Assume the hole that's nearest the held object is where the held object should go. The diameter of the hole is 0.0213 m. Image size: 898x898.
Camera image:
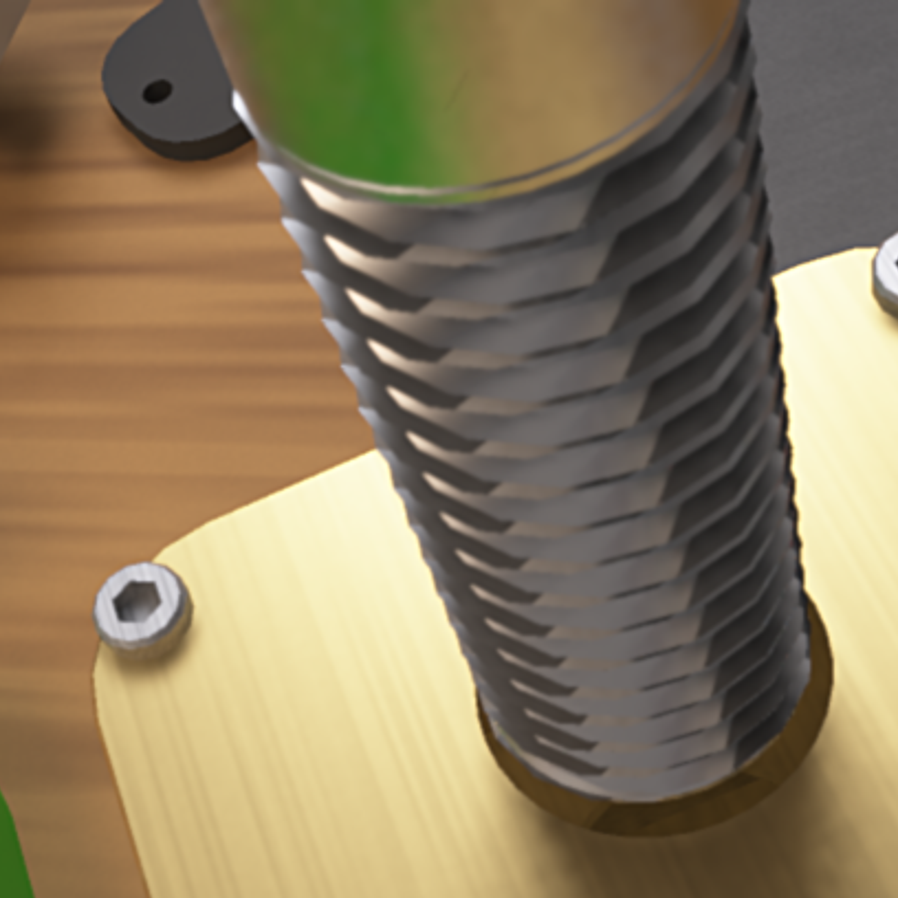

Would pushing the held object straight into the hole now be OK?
Yes. It's lined up and straight, so guide it straight in.
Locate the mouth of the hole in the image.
(649, 674)
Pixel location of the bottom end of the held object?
(642, 658)
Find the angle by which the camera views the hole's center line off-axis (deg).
29
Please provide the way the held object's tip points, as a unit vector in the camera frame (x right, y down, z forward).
[0.28, 0.48, 0.83]
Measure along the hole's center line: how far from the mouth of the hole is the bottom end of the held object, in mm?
1.6 mm
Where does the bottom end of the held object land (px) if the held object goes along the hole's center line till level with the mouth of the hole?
(645, 671)
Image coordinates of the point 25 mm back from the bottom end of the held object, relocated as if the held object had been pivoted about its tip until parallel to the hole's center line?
(580, 417)
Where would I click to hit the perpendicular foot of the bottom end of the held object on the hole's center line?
(646, 661)
